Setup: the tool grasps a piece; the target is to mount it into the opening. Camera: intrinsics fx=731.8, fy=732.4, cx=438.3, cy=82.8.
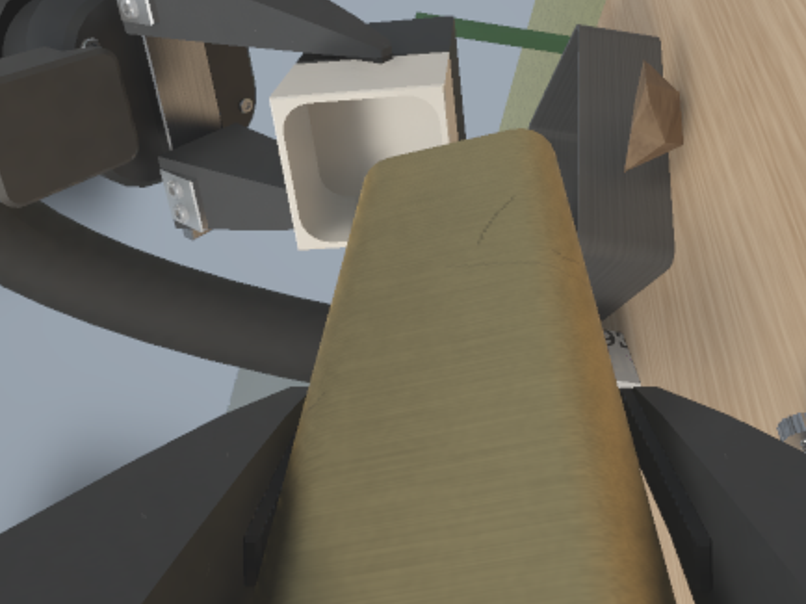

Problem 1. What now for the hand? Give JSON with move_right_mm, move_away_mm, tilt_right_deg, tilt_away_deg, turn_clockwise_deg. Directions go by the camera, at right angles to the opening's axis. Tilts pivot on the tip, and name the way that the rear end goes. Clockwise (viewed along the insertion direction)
{"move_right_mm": -20.6, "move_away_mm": 9.7, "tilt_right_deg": -1, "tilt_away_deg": 0, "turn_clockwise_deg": 9}

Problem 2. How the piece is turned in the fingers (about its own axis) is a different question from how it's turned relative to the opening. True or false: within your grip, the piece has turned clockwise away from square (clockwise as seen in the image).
False

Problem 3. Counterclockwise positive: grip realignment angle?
-13°

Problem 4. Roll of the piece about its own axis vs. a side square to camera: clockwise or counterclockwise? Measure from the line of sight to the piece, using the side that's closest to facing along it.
Counterclockwise

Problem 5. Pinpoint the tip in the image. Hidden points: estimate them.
x=473, y=225

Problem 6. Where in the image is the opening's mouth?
x=367, y=171

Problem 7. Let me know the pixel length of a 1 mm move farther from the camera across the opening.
4.3

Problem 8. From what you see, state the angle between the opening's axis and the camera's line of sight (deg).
28

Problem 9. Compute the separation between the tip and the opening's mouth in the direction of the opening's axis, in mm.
30.1

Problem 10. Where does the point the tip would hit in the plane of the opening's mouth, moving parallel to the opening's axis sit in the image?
x=474, y=147
